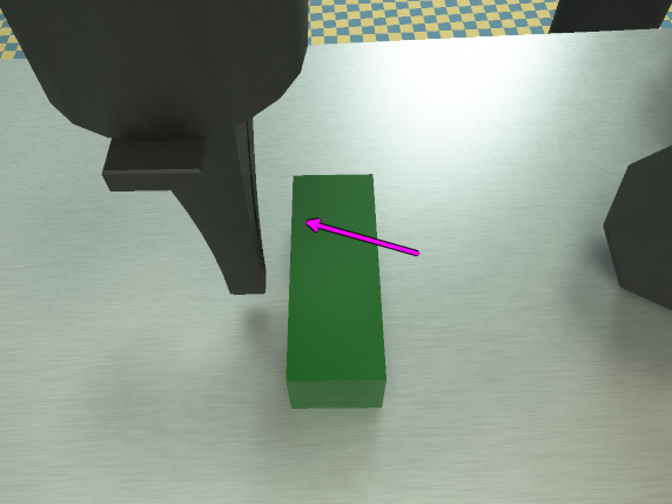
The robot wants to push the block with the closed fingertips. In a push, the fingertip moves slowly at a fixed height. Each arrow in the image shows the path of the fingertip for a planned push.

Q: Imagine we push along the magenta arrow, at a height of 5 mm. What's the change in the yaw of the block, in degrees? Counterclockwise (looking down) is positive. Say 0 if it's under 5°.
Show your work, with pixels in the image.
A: The push goes from (417, 253) to (308, 222).
In the image, it goes mostly left.
The center of mass is at (334, 284). Projected to the push's height, it's at (334, 294).
The push's line passes above the center of mass.
Pushing left, above the center of mass, turns it counterclockwise.
Answer: 35
